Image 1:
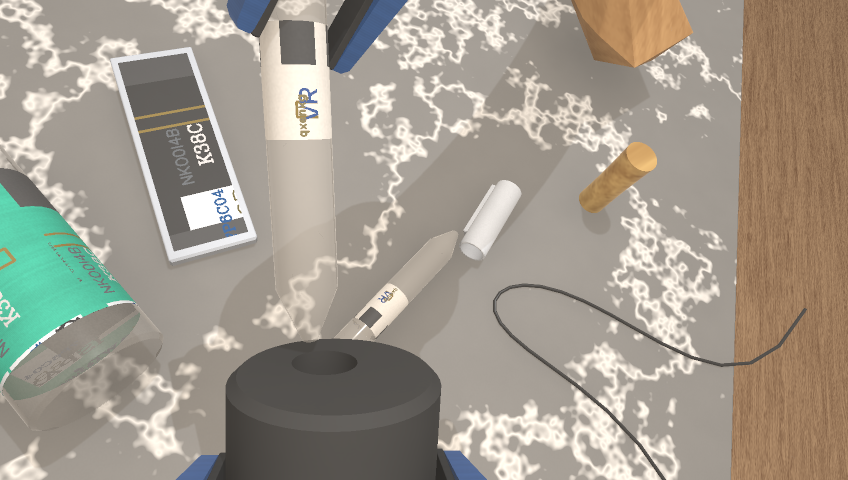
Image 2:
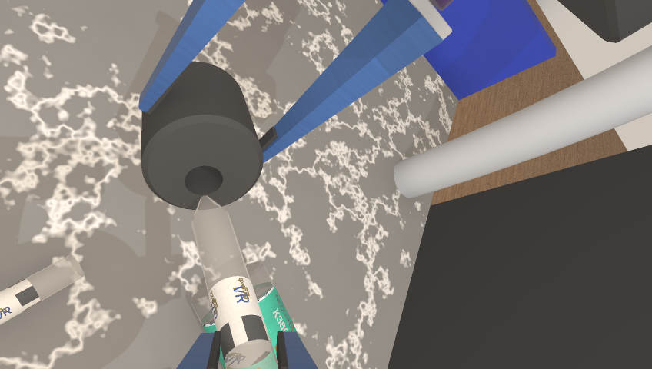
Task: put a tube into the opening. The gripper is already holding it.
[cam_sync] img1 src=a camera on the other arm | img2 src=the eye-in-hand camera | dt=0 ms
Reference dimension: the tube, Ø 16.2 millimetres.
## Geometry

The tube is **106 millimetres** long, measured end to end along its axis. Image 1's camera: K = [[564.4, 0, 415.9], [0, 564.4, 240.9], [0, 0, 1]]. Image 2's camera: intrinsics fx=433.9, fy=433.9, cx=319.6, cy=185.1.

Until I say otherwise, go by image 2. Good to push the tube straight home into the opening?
No. Swing the tube's rear end 4.6° left, pivoting on its leading end. Move the tube 0.0009 m right and 0.0074 m towards the camera. Then push it straight in.
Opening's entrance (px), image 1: (324, 362)
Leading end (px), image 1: (309, 339)
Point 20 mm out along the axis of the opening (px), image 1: (326, 287)
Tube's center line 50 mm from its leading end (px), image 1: (299, 151)
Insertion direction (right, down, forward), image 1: [-0.05, 0.99, 0.16]
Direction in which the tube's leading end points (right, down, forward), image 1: [0.01, 0.98, 0.21]
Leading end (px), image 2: (204, 198)
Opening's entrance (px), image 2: (203, 180)
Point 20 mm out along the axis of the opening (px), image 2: (208, 210)
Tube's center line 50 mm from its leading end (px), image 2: (228, 284)
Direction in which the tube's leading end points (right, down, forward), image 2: [-0.37, -0.63, 0.69]
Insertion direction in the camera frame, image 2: [-0.29, -0.63, 0.72]
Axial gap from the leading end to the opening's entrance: 0.0040 m
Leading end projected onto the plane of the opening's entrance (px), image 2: (203, 193)
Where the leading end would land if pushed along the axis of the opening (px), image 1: (309, 353)

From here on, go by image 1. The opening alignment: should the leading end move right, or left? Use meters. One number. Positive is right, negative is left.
0.0040

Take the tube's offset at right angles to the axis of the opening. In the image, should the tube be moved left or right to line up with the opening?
Right

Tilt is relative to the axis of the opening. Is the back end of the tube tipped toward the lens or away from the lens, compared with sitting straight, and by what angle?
Toward the lens, 2.3°
